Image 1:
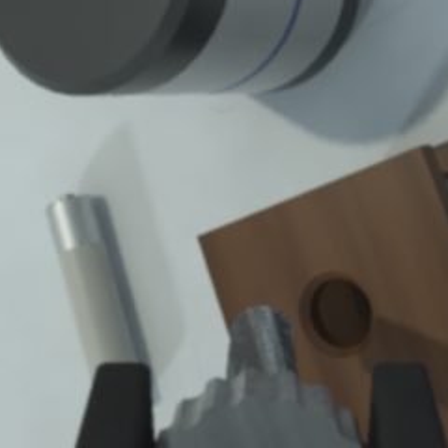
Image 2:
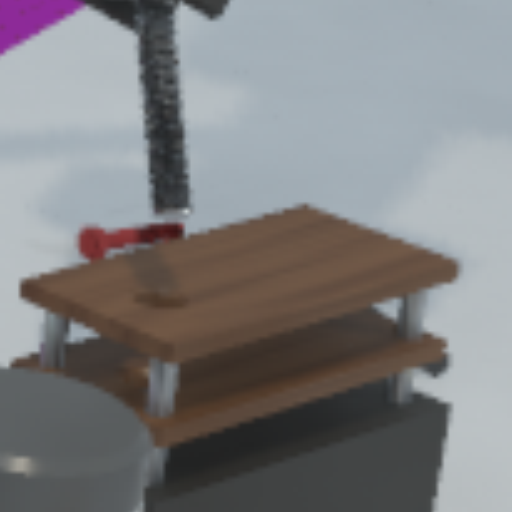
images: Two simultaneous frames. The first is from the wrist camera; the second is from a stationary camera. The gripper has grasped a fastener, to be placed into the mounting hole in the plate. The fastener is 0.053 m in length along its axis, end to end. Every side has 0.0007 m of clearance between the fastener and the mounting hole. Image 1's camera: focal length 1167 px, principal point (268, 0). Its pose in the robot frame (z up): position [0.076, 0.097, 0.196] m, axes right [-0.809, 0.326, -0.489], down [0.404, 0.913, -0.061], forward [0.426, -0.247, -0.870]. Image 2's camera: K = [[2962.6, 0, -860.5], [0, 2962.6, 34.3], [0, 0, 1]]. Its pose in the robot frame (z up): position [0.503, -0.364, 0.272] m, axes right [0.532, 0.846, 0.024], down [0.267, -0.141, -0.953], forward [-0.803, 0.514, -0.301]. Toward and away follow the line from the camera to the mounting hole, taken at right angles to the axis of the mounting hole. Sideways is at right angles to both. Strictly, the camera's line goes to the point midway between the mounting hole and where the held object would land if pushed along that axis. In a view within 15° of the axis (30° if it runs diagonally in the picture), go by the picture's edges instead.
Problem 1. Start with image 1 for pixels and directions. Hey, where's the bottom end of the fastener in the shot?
(261, 336)
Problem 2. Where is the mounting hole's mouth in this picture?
(337, 314)
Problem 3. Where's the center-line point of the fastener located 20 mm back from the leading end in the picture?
(261, 387)
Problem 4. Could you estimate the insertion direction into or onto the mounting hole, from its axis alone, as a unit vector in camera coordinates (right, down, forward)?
[0.49, 0.06, 0.87]
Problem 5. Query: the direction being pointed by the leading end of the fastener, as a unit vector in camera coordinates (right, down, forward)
[-0.01, 0.02, 1.00]
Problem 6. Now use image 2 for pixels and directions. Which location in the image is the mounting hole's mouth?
(158, 297)
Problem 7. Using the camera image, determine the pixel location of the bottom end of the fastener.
(172, 214)
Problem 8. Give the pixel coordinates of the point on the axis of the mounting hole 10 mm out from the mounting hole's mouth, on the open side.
(165, 250)
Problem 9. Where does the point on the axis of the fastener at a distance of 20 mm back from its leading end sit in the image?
(163, 113)
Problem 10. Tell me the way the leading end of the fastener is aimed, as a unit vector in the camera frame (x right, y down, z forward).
[0.02, 0.98, -0.21]
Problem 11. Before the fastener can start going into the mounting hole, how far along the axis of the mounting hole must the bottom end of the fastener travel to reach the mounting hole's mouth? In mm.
18 mm
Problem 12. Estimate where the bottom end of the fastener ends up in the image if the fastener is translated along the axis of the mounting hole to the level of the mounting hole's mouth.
(160, 300)
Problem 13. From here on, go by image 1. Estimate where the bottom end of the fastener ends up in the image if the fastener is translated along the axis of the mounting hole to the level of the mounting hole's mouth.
(327, 311)
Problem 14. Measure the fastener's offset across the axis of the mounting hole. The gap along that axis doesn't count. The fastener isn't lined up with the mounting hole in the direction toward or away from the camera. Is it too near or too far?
Too far
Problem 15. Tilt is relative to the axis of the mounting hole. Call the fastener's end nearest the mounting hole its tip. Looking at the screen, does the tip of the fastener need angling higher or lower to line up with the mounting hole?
Lower
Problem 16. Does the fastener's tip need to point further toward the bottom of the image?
Yes
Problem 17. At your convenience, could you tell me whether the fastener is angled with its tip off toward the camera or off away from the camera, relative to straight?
Away
